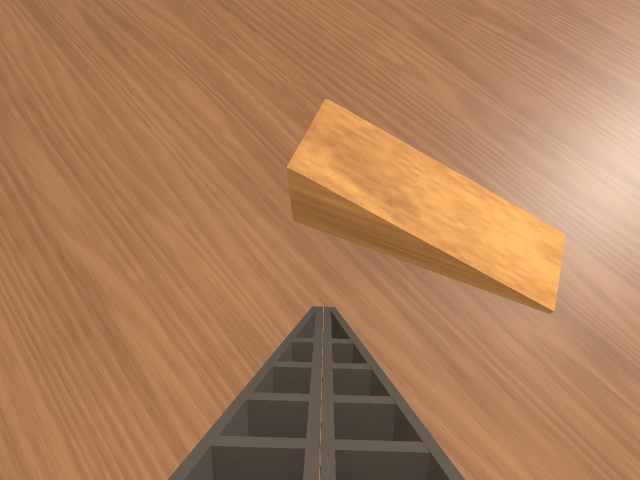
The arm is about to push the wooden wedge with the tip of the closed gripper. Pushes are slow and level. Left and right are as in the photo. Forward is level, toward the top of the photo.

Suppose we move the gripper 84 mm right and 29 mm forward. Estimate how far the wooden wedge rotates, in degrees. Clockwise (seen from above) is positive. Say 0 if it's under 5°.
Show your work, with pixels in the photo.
The push goes from (323, 320) to (552, 241).
In the photo, it goes mostly right.
The center of mass is at (396, 201). Projected to the push's height, it's at (394, 210).
The push's line passes below the center of mass.
Pushing right, below the center of mass, turns it counterclockwise.
Answer: -20

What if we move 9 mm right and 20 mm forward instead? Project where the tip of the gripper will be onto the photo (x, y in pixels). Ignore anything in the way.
(348, 266)
